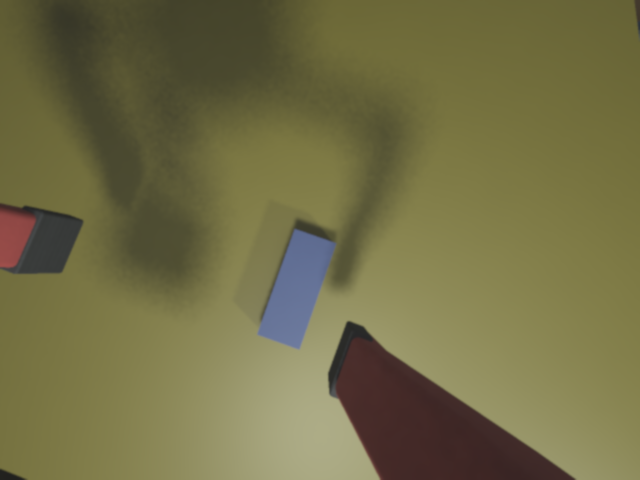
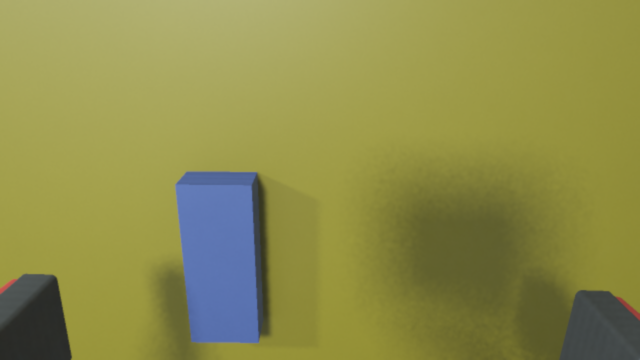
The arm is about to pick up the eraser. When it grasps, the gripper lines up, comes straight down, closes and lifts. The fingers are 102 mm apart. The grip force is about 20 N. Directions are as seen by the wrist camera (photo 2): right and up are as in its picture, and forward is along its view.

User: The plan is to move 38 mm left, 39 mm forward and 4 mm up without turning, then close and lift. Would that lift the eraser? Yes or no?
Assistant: No
